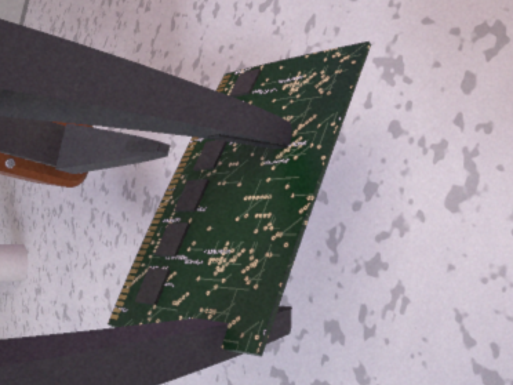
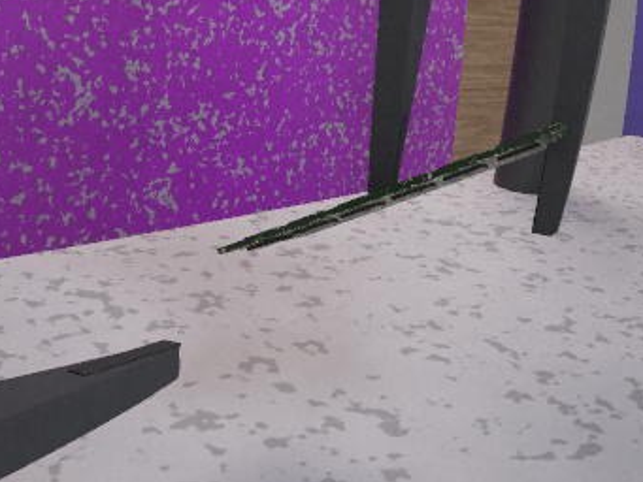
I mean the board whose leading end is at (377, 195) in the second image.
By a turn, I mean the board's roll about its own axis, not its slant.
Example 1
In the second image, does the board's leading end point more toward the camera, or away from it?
Toward
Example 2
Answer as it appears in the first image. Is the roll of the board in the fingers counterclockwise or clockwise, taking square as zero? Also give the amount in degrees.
Clockwise, 30°
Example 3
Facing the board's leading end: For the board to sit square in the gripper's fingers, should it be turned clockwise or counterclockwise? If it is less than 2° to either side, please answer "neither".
Clockwise
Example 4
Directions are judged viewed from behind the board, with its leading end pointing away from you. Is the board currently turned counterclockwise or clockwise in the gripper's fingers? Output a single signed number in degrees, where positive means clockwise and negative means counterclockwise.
+30
